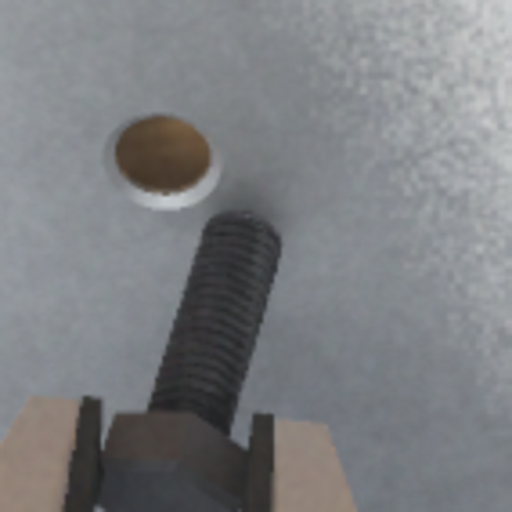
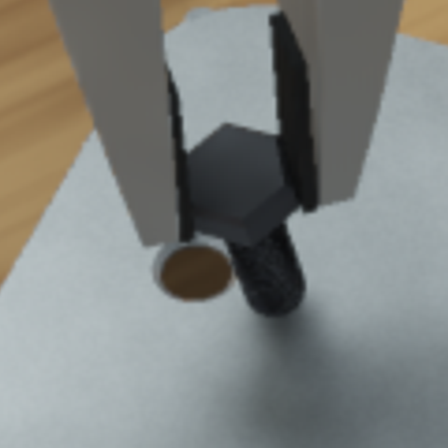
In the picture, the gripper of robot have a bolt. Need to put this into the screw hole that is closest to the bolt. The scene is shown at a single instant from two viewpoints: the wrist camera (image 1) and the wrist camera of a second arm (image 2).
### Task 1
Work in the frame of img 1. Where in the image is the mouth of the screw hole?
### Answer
(162, 162)
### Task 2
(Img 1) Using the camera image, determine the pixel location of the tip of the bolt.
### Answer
(243, 236)
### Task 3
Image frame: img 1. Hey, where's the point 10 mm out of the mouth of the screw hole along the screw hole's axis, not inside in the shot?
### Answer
(153, 233)
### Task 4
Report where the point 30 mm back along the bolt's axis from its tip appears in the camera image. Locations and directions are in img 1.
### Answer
(164, 500)
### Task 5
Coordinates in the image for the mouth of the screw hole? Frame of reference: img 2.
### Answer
(195, 267)
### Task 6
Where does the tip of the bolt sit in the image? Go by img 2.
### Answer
(275, 290)
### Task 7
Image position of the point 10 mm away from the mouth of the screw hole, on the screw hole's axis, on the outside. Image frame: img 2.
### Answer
(191, 216)
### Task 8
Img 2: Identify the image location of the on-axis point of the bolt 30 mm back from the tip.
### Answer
(234, 174)
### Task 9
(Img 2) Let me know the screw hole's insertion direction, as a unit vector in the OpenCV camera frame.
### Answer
[0.07, 0.70, 0.72]
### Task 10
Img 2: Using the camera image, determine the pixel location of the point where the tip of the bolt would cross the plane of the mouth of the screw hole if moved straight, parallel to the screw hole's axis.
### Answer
(275, 295)
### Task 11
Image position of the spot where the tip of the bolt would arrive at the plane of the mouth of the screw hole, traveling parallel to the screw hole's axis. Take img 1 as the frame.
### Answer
(244, 229)
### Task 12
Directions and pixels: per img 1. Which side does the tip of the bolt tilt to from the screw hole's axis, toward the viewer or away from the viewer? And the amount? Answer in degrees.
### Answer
Toward, 10°
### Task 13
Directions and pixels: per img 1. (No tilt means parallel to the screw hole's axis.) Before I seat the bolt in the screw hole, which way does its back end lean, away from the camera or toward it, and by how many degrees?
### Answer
Away from the camera, by 10 degrees.
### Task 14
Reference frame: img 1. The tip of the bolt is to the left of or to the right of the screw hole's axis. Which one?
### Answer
Right
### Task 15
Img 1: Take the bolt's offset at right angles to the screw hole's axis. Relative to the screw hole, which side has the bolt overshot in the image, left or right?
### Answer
Right
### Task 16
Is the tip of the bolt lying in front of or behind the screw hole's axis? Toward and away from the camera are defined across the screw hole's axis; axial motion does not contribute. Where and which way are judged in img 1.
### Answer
Behind
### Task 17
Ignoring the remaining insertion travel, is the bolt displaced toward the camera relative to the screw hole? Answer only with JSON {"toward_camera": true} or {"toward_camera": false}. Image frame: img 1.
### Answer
{"toward_camera": false}
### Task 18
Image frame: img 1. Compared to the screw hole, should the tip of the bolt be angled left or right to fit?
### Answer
Left.
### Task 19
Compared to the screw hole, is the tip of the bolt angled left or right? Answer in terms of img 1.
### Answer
Right.
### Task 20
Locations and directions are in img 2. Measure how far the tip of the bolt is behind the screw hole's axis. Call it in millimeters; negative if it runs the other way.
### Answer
-5
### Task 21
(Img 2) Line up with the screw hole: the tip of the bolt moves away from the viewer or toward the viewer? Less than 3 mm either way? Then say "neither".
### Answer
Away
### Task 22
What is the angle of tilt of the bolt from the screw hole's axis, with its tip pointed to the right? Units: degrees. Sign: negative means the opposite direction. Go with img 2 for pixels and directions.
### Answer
+8
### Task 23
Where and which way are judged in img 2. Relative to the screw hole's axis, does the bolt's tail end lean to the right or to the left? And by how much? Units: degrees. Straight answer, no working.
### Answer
Left, 8°
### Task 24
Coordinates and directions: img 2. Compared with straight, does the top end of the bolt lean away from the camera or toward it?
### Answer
toward
